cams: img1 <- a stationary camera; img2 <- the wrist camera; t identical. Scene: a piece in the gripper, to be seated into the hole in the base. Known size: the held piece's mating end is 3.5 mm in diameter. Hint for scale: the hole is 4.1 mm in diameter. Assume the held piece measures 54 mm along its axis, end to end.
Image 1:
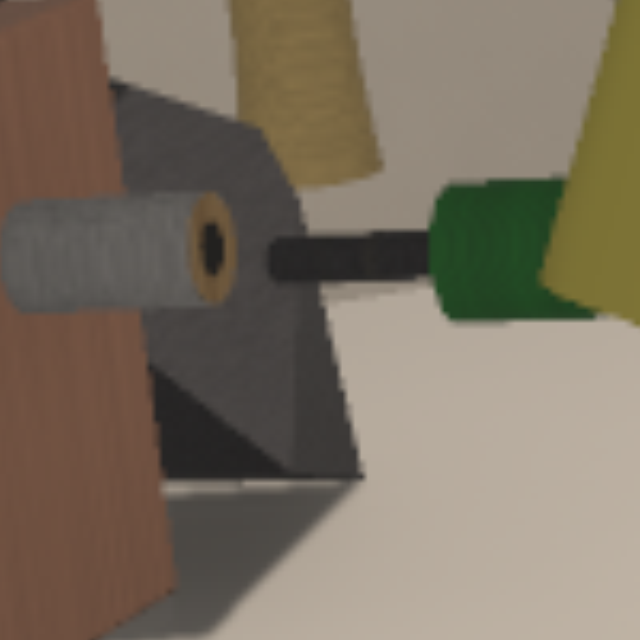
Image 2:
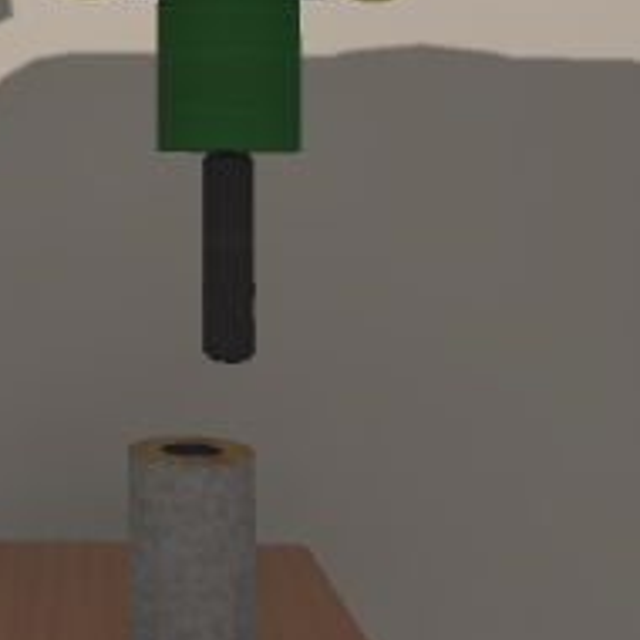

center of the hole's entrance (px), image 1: (211, 248)
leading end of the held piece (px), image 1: (271, 261)
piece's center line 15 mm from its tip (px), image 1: (469, 252)
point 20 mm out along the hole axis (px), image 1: (472, 236)
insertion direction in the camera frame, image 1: [-0.84, 0.03, 0.54]
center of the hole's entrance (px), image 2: (191, 450)
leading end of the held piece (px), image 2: (228, 360)
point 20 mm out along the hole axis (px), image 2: (191, 147)
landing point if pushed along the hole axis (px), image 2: (229, 448)
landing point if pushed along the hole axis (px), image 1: (197, 264)
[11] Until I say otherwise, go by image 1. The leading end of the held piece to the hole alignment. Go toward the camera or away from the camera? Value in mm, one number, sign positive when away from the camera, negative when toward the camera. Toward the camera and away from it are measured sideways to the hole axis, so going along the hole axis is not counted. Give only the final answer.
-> 2.4
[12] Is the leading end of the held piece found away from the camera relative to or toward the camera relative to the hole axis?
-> toward
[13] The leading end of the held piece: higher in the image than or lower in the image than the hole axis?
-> lower
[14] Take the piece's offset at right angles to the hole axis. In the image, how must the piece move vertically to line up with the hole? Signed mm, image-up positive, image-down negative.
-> +1.1 mm
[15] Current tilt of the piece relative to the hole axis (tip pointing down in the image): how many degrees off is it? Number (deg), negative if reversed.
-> 0
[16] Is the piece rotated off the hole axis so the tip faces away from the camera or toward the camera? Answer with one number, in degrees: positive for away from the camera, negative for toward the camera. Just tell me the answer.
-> 0
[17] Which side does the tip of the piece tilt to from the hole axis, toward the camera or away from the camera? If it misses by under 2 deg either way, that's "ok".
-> ok
